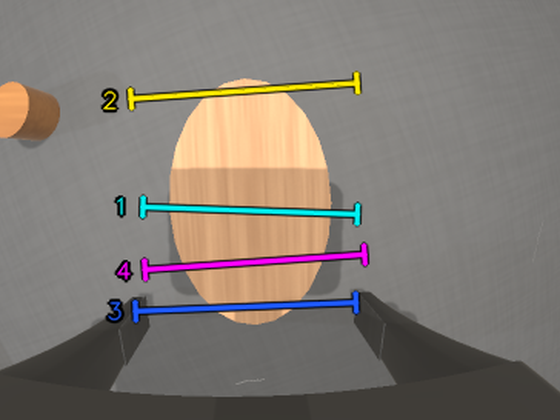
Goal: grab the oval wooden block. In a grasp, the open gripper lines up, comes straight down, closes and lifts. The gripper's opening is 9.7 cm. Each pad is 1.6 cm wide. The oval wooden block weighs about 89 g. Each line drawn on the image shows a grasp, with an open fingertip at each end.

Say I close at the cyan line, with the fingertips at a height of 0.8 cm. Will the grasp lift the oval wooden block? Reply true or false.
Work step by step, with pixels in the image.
Open fingertips: (143, 207) and (357, 214)
Way in: clear.
The fingers overlap it by 2.7 cm from their tips.
Width at the pads: 5.8 cm
Once gripped, the pads press on it head-on.
Weight: about 89 g
Center of mass: (250, 201), 0.4 cm horizontally from the middle of where it's gripped
The pads can hold that.
Answer: true
